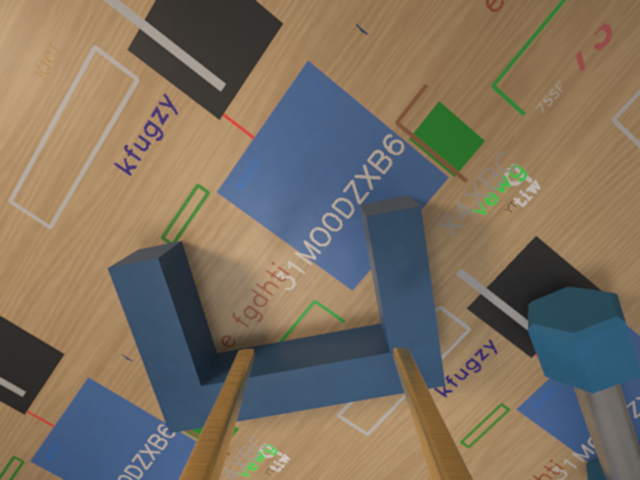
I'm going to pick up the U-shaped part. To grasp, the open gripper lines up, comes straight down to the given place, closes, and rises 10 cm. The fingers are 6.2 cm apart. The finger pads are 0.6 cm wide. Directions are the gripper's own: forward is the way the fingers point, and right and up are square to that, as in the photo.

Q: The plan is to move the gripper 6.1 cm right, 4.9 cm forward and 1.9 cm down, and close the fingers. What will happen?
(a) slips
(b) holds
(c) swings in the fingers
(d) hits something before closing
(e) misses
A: b

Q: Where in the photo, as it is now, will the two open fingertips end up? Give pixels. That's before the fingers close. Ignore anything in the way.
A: [375, 335] and [481, 334]

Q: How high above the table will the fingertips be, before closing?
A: 2.7 cm
